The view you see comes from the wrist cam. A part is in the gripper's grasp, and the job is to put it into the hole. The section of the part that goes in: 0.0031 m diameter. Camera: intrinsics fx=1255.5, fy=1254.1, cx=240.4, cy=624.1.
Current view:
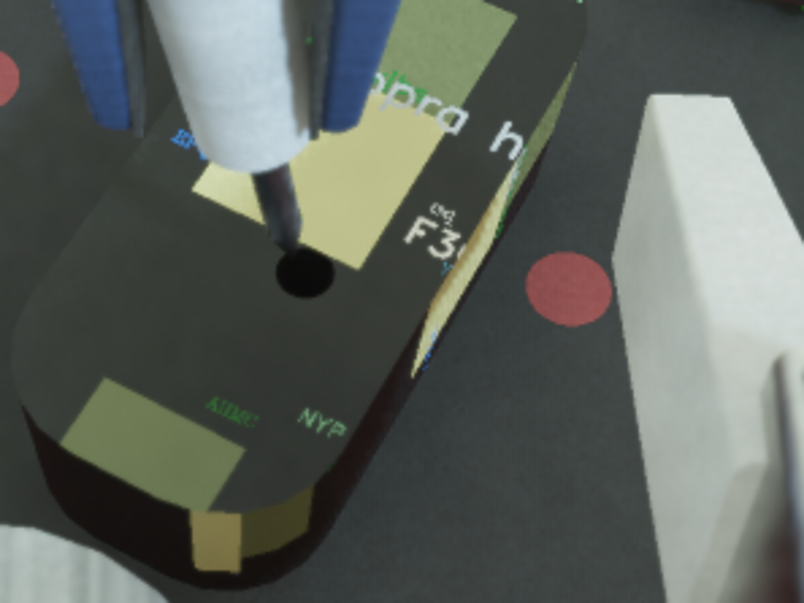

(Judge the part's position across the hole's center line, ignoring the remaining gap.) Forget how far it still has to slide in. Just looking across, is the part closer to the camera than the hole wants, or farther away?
closer

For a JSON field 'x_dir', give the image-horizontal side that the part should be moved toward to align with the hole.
right

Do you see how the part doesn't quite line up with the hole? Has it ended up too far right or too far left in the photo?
It's ended up too far left.

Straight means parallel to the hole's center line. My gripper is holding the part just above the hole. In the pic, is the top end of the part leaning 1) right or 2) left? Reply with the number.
2

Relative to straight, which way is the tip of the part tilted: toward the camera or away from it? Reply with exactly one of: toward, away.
away

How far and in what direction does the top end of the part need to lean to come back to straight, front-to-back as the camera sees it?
2.6° away from the camera
